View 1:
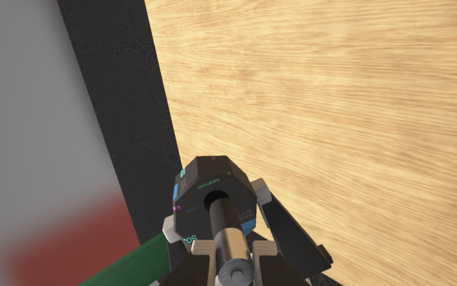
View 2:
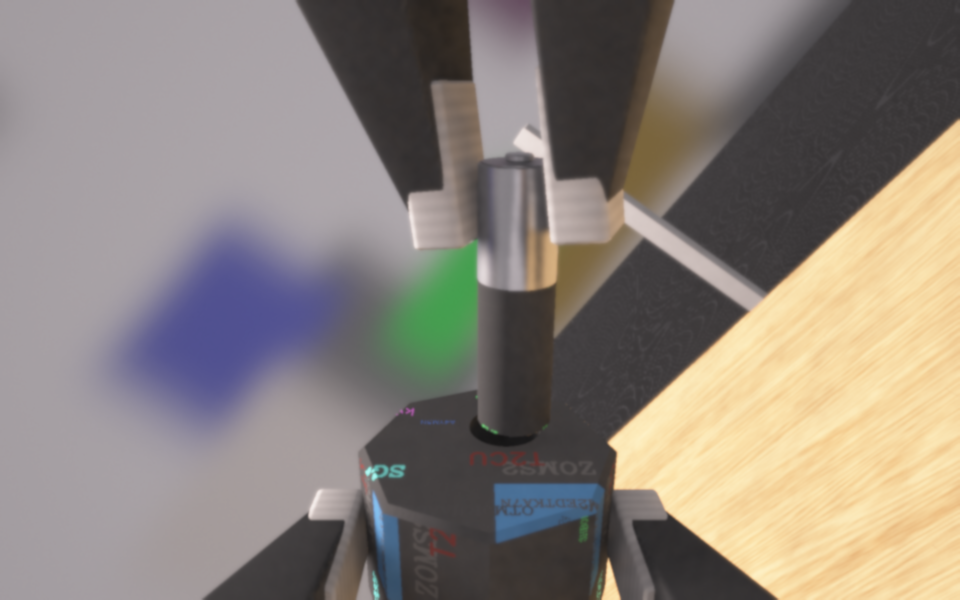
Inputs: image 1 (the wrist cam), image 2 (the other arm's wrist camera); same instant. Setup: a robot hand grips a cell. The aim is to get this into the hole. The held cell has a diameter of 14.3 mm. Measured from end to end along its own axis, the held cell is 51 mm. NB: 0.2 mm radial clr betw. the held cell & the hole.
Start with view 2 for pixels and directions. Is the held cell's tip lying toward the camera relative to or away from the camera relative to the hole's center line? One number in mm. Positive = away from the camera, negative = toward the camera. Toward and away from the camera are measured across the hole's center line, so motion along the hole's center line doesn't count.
-3
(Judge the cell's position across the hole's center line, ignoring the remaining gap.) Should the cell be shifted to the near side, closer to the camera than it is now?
No
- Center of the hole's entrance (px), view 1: (217, 202)
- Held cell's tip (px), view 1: (222, 209)
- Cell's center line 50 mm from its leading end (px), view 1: (236, 274)
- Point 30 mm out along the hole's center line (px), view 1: (222, 233)
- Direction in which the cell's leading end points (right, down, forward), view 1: [-0.13, -0.27, 0.95]
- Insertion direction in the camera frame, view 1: [-0.13, -0.27, 0.95]
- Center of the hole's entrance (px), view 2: (504, 426)
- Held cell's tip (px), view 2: (513, 418)
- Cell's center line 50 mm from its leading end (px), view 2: (519, 161)
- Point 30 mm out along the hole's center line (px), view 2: (507, 288)
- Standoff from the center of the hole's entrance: 4 mm
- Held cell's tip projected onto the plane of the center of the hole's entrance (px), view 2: (513, 435)
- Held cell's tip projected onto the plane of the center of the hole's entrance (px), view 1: (221, 206)
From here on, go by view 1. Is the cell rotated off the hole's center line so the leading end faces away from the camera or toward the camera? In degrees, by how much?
0°
